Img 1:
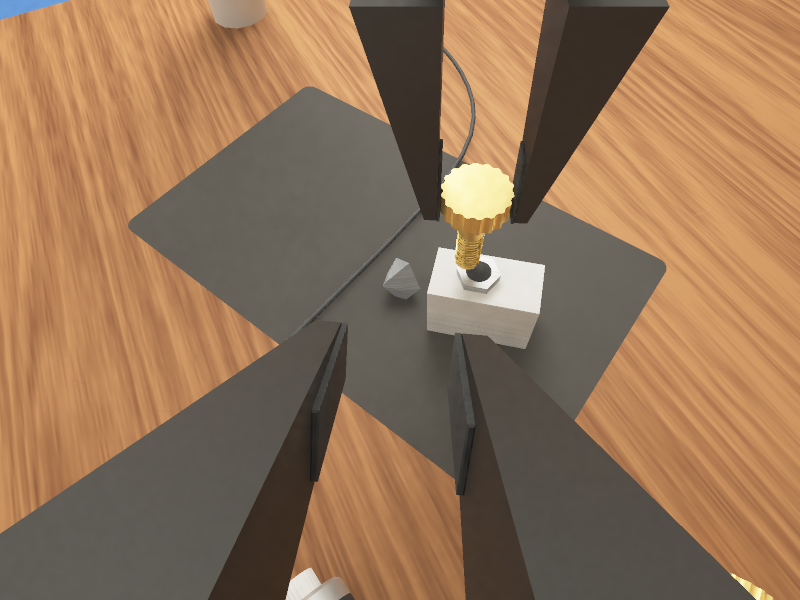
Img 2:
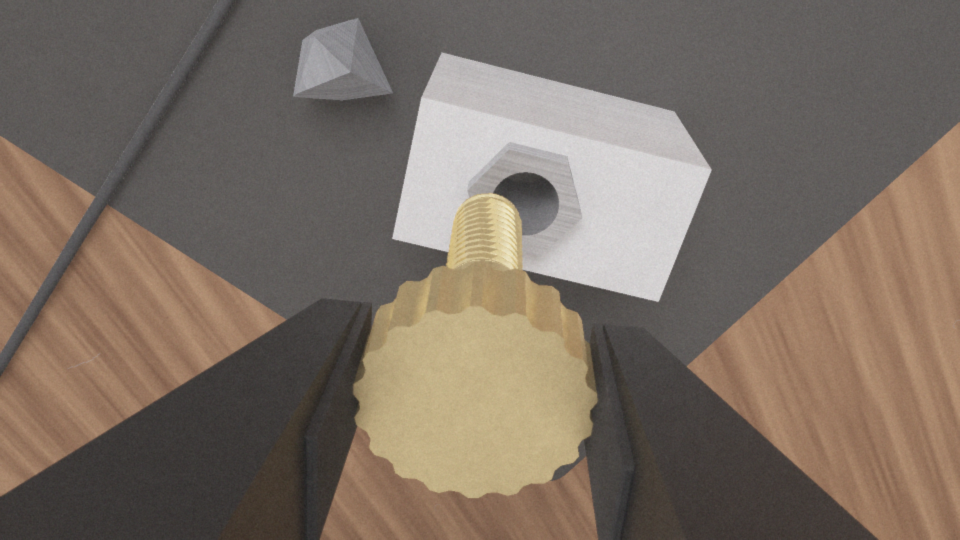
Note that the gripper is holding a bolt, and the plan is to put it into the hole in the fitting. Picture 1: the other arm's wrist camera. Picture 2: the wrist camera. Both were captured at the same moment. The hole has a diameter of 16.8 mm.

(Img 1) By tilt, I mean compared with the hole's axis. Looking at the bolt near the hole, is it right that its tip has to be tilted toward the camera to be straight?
Yes

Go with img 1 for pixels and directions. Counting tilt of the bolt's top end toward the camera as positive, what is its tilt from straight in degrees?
2°

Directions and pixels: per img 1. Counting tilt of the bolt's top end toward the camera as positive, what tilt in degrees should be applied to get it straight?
-2°

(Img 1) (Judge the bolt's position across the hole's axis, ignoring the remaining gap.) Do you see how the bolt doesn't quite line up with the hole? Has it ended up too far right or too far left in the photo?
It's ended up too far left.

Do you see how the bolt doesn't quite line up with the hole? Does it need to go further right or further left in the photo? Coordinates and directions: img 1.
It needs to go further right.
